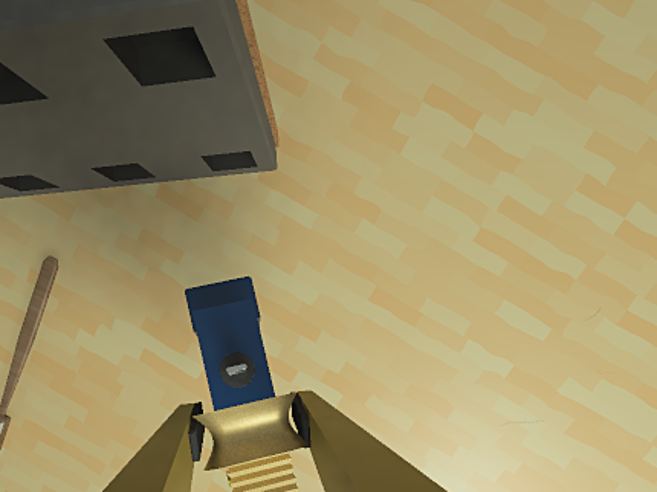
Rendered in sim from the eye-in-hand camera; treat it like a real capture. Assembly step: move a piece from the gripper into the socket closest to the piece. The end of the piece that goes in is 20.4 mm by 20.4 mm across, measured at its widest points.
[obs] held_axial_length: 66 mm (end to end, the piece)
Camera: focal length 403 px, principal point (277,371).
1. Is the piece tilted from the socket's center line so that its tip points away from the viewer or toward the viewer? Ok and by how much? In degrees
Away, 15.1°

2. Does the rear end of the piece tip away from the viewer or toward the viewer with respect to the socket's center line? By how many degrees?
Toward, 15.1°

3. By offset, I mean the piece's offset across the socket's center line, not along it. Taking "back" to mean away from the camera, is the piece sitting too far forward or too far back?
too far back

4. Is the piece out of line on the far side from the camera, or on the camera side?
On the far side from the camera, 14 mm.

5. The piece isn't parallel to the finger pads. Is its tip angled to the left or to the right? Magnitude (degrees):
Left, 6.8°

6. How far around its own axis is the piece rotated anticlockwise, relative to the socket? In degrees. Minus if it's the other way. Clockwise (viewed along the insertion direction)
-11.8

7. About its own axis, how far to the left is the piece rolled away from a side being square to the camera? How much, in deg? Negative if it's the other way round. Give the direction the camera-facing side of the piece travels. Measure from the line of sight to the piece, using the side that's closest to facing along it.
0.4

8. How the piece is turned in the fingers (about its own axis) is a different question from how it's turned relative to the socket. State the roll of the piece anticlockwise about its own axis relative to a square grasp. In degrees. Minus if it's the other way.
0.2

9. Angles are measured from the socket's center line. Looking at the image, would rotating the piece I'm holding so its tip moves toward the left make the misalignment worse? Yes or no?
Yes

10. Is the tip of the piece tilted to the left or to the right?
The tip is tilted to the left.
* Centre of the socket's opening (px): (164,59)
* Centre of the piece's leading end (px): (220,291)
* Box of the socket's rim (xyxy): [102, 26, 216, 86]
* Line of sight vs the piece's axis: 73.8°
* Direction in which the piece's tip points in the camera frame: [-0.23, -0.97, 0.06]
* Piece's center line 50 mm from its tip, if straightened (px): (233,437)
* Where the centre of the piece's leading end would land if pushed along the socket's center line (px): (201,87)
